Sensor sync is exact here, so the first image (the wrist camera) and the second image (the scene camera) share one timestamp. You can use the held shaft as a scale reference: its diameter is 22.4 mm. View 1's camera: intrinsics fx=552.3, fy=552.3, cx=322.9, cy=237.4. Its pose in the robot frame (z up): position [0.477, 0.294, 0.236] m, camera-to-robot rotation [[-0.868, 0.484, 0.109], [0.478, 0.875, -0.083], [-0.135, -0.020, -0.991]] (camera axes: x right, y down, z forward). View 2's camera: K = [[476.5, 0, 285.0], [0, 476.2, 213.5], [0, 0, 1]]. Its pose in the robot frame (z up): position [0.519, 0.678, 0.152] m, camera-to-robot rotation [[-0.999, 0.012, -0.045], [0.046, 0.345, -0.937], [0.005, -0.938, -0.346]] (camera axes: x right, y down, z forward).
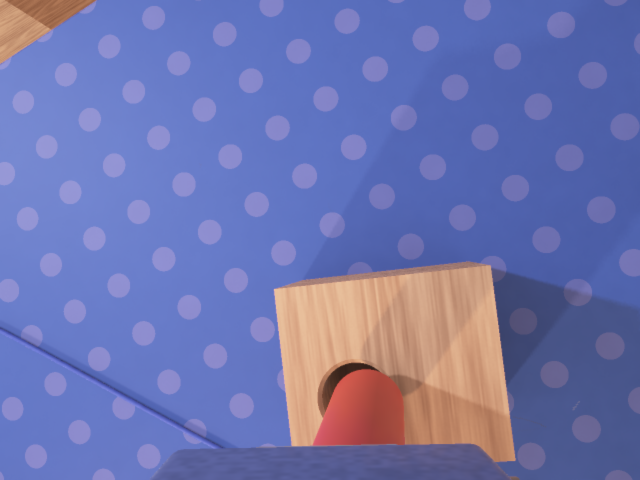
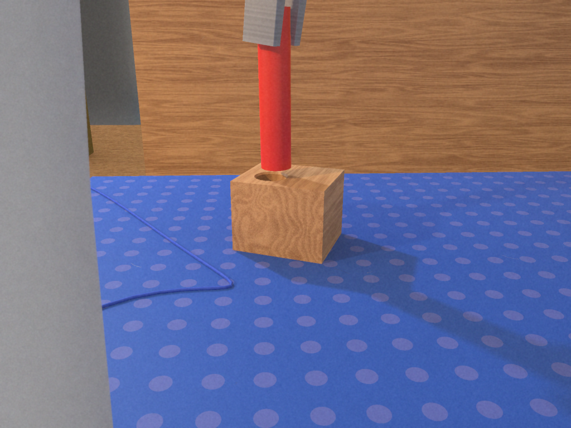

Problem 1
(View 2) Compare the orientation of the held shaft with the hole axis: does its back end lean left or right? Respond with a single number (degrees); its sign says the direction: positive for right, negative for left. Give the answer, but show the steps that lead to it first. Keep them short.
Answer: Tip at (276, 166)
50 mm back along its center line: (275, 98)
If it were straight, that would be at (276, 98)
The difference has a component of 1.0 px left
At about 1.41 px/mm, that's 1.0 / 1.41 = 0.7 mm
Its back end leans asin(0.7 / 50) = 1° that way, so its tip points right
Answer: -1
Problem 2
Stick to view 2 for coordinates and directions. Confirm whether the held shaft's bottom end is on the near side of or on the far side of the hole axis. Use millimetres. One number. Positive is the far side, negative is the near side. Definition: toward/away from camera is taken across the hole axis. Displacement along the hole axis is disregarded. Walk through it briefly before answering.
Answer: View 2: tip at (276, 166), hole at (271, 176)
View 1: tip at (367, 405), hole at (356, 398)
Let g be the gap along the axis, d the offset away from view 2's camera, and s the offset to the right in view 2
s ≈ 3.6 mm
In view 2 it looks 6.9 mm out along the axis: 0.96 g + 0.27 d = 6.9
In view 1 it looks 0.8 mm out along the axis: 0.27 g - 0.7 d - 0.66 s = 0.8
Solving: g = 7.6 mm, d = -1.6 mm
Answer: -1.6
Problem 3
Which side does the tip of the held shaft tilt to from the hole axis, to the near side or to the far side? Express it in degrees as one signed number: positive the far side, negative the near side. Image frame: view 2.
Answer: 2
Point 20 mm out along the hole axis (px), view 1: (351, 417)
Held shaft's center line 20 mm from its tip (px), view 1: (363, 427)
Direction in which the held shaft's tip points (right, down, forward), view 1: [0.13, -0.01, 0.99]
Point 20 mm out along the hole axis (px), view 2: (271, 150)
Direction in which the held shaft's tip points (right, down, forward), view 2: [0.01, 0.93, 0.37]
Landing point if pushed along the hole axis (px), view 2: (276, 176)
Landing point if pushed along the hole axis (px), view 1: (368, 398)
